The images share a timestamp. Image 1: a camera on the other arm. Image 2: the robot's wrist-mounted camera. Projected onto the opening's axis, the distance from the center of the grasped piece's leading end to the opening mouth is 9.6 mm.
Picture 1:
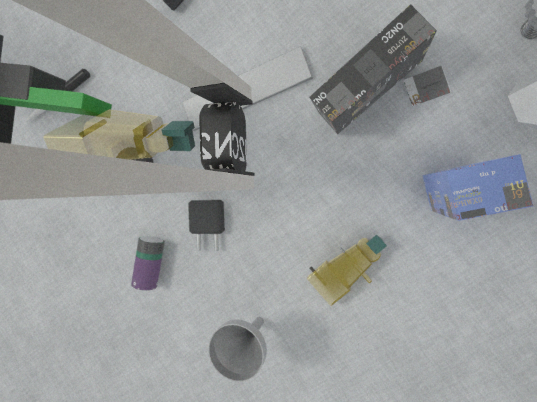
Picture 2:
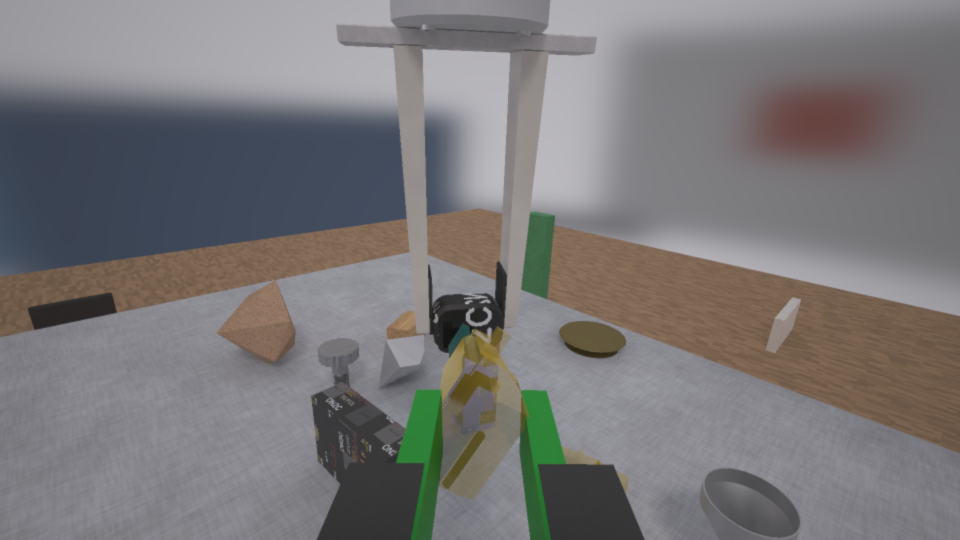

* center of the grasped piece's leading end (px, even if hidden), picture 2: (467, 340)
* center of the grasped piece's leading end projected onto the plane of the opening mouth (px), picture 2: (464, 331)
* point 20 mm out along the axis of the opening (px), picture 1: (173, 132)
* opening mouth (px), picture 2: (457, 334)
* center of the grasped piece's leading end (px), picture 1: (191, 137)
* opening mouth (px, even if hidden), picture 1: (209, 129)

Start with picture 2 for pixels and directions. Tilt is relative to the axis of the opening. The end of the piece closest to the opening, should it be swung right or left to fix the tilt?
It should be swung left.
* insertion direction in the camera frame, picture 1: [0.98, -0.02, -0.22]
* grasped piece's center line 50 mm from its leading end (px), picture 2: (477, 405)
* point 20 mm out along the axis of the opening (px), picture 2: (463, 354)

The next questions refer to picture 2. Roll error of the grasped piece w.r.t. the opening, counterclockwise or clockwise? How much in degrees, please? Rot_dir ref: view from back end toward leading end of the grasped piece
clockwise, 32 degrees

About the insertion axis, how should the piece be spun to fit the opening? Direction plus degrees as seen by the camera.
CCW 32°
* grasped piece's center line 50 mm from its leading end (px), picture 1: (104, 135)

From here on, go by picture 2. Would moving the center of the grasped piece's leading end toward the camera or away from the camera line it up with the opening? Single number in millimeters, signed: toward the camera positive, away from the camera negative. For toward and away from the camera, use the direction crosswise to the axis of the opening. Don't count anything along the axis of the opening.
0
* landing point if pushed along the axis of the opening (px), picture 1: (208, 136)

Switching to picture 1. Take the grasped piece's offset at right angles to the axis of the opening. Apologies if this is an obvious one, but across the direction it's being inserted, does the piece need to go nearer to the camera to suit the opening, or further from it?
further

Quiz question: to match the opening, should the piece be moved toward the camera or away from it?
Away from it
